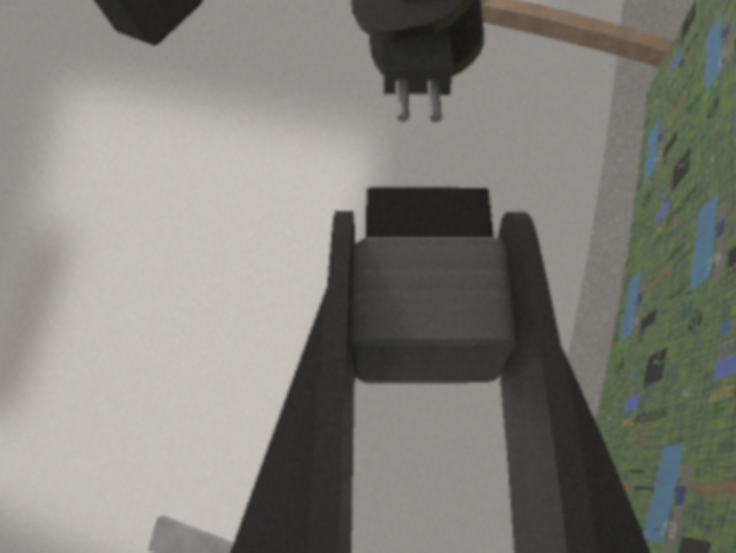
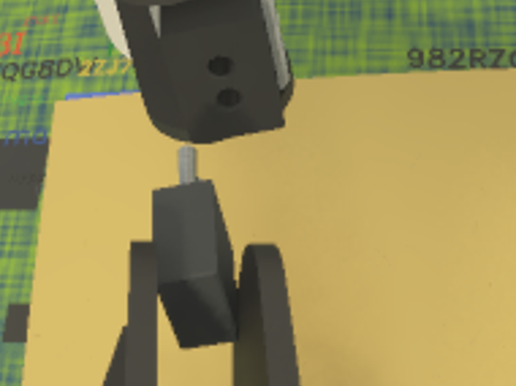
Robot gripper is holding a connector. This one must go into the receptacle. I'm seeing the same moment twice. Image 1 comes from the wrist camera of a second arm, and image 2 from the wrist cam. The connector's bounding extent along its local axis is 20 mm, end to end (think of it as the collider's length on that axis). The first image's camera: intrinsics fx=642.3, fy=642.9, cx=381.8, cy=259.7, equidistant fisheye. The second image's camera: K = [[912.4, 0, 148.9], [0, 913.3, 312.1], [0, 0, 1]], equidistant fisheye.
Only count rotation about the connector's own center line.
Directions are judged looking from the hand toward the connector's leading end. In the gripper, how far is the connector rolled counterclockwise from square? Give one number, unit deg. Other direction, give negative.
17
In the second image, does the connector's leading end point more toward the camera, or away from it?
away
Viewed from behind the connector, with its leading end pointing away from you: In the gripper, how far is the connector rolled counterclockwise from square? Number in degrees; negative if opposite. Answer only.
17
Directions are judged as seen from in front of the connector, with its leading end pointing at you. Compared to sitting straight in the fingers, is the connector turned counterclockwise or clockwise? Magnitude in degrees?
17° clockwise
